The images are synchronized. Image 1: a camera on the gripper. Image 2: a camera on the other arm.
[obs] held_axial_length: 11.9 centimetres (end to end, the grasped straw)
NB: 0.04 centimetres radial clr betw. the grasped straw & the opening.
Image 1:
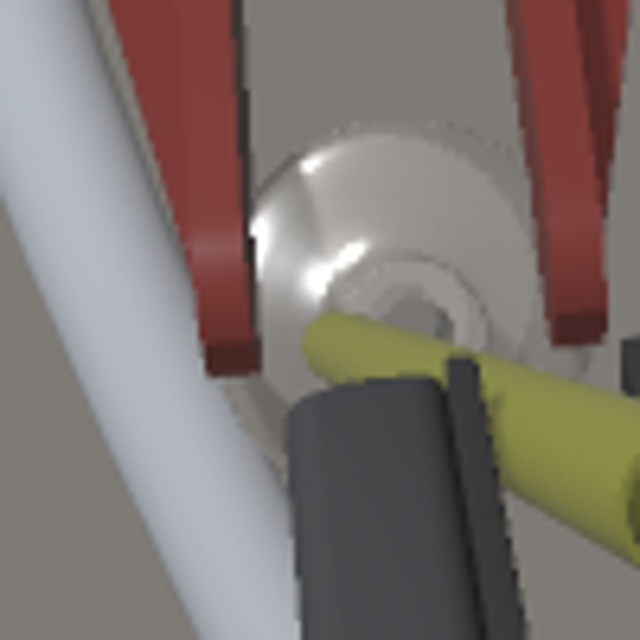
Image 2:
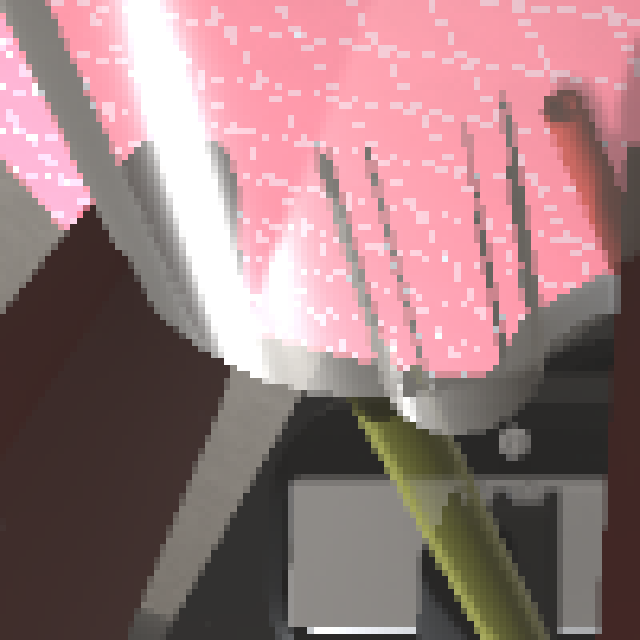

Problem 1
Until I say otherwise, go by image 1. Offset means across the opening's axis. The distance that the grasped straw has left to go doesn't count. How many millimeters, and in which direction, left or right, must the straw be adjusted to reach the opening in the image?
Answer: 6.5 mm, right
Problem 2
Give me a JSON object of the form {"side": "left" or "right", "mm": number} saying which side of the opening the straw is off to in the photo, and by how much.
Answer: {"side": "left", "mm": 6.5}
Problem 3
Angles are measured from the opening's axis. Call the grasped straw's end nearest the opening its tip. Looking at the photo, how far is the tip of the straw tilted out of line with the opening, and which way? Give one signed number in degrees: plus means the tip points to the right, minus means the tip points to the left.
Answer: -6°
